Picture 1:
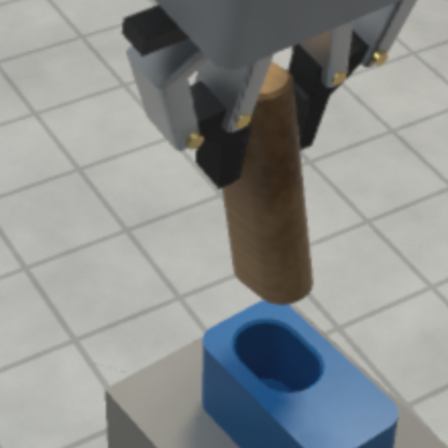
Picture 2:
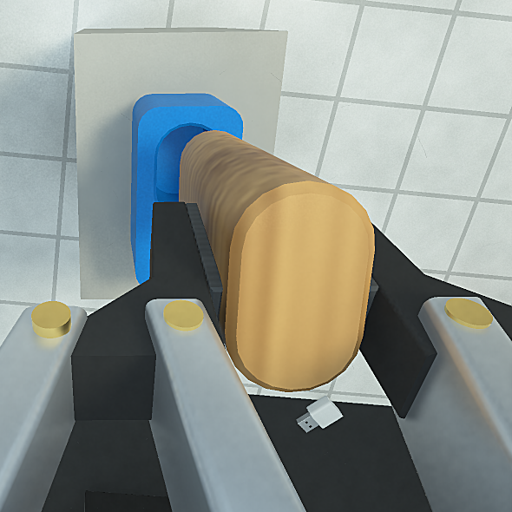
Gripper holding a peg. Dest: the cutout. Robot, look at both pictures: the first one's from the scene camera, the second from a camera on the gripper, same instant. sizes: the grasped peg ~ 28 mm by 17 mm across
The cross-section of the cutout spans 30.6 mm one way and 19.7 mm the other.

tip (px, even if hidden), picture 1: (273, 279)
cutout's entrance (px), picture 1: (277, 354)
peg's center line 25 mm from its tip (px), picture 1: (265, 213)
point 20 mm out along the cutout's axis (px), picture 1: (280, 308)
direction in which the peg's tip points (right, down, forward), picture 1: [0.08, 0.82, 0.56]
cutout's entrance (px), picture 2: (188, 174)
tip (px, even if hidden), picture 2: (211, 183)
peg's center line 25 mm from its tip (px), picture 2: (228, 204)
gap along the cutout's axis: 26.9 mm
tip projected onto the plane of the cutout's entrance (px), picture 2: (193, 157)
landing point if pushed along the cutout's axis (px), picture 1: (270, 342)

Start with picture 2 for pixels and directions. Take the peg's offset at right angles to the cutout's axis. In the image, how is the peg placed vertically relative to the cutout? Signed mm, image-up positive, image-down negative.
+5.4 mm

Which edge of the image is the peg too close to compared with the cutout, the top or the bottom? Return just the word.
top

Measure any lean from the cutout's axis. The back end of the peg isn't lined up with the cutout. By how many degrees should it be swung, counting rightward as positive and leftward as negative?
+4°

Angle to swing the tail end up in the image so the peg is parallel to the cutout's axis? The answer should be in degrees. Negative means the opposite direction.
-7

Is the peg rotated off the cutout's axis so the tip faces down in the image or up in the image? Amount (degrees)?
7° down

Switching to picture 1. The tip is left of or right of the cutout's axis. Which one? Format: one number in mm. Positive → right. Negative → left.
-2.4

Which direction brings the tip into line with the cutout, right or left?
right

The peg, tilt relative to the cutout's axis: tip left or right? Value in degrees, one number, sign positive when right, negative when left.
7

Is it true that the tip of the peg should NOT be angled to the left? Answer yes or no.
no
